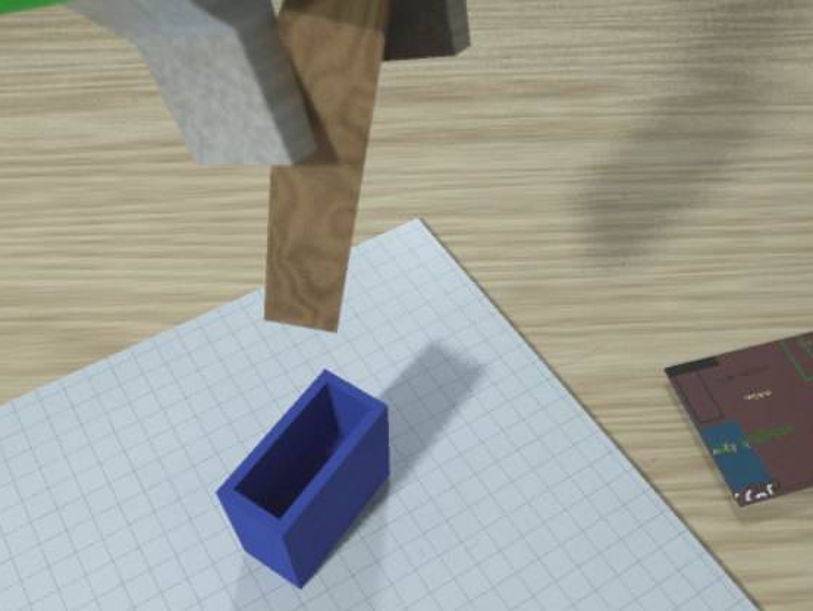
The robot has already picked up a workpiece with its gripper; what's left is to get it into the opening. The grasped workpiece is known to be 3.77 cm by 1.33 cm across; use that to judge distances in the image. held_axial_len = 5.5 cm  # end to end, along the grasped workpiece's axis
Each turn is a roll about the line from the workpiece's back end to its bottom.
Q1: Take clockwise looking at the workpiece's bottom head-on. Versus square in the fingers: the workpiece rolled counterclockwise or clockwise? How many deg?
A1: 29° clockwise
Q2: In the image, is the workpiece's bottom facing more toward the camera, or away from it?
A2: Away
